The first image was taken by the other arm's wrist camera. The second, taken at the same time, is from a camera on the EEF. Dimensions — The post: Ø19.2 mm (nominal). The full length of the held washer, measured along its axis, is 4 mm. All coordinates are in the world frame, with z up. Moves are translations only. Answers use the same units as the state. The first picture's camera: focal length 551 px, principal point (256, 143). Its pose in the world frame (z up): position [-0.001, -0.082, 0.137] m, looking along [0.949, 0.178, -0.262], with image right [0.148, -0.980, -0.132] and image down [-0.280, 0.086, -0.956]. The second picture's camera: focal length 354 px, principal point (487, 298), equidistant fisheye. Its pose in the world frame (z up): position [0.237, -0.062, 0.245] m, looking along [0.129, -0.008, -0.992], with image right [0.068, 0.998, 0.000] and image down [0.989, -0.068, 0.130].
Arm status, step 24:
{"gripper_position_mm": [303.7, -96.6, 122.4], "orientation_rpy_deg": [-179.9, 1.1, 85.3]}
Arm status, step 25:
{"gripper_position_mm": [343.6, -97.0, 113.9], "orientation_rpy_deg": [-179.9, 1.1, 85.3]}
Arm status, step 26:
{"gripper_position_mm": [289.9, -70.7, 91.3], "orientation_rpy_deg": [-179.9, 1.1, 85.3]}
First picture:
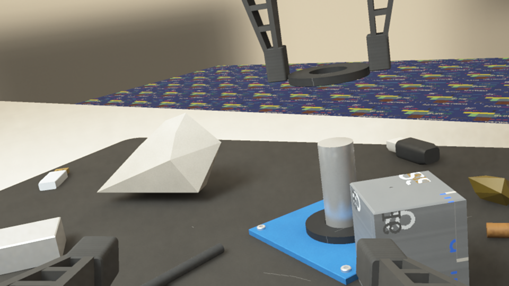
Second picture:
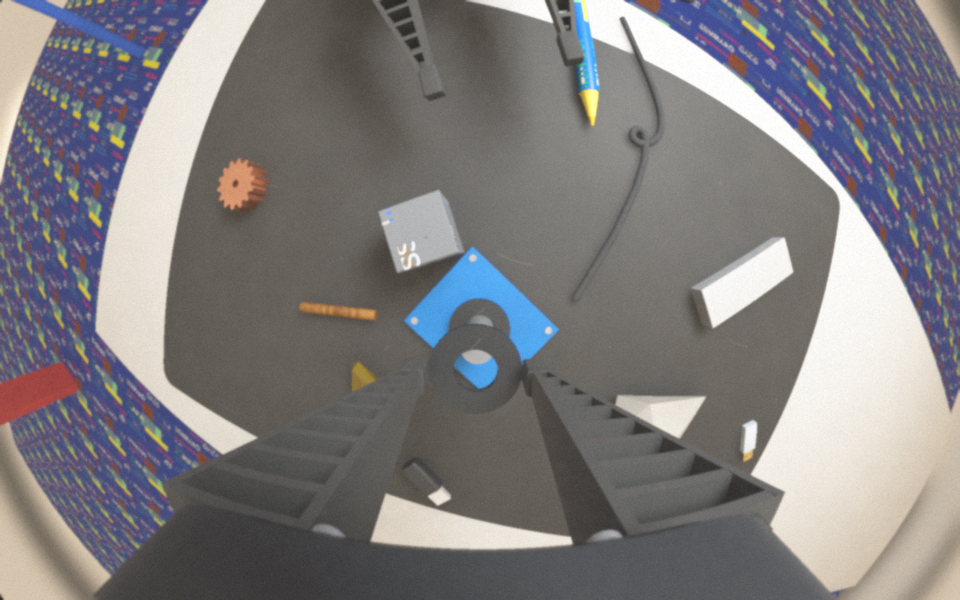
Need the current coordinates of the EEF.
[289.9, -70.7, 91.3]

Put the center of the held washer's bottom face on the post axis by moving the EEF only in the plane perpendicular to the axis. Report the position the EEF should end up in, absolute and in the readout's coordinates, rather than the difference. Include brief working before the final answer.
Now at [289.9, -70.7, 91.3]
Move by [-0.4, 0.1, 0.0]
x: 289.9 - 0.4 = 289.5
y: -70.7 + 0.1 = -70.6
z: 91.3 + 0.0 = 91.3
Answer: [289.5, -70.6, 91.3]

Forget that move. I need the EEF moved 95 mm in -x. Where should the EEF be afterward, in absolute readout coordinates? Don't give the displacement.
[194.9, -70.7, 91.3]
